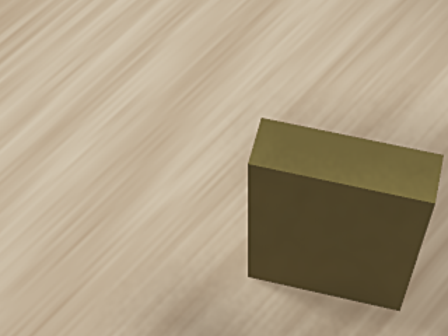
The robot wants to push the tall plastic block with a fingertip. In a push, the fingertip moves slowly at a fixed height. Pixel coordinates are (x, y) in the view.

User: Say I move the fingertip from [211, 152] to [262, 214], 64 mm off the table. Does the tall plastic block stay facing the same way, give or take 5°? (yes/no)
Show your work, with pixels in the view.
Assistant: In the view, it goes mostly down.
The center of mass is at [336, 222]. Projected to the push's height, it's at [339, 200].
The push's line passes left of the center of mass.
Pushing down, left of the center of mass, turns it counterclockwise.
Answer: no
